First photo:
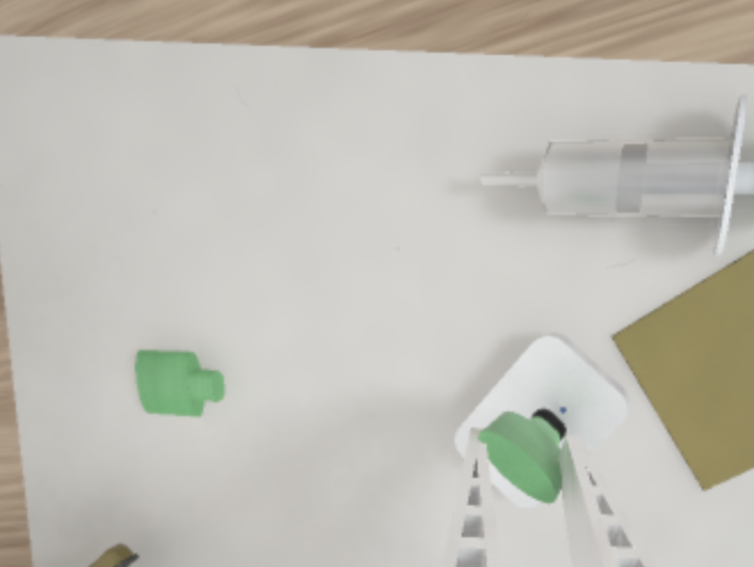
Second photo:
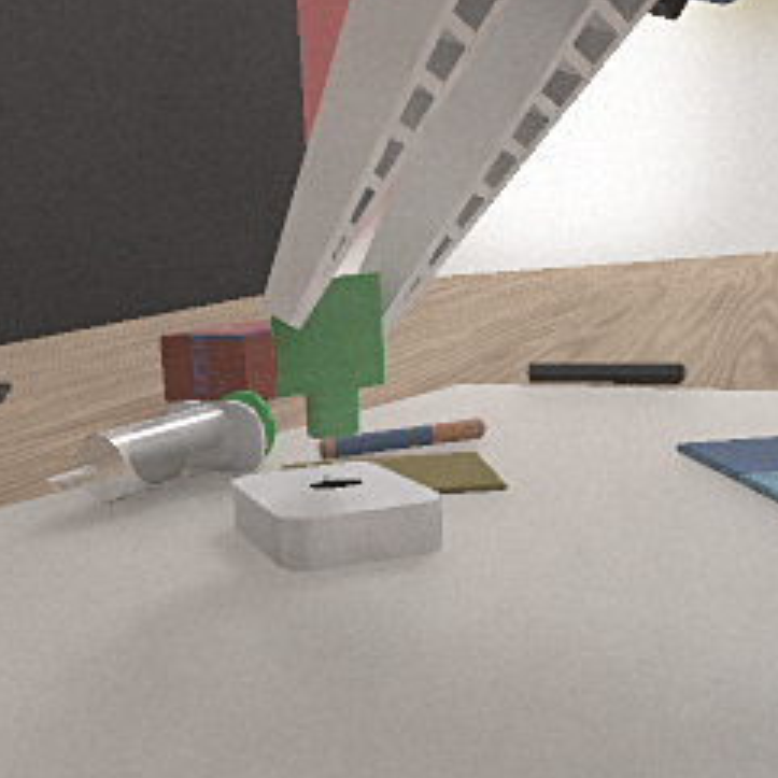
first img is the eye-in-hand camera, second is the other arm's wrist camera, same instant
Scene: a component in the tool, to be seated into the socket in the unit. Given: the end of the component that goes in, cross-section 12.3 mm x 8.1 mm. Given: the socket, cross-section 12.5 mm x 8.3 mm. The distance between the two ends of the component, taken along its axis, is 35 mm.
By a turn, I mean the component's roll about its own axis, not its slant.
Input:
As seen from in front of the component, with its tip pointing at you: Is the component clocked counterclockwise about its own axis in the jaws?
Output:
Yes
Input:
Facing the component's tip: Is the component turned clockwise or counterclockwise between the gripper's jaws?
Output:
Counterclockwise
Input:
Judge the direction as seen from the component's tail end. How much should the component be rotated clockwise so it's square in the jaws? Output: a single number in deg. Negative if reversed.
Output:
-34
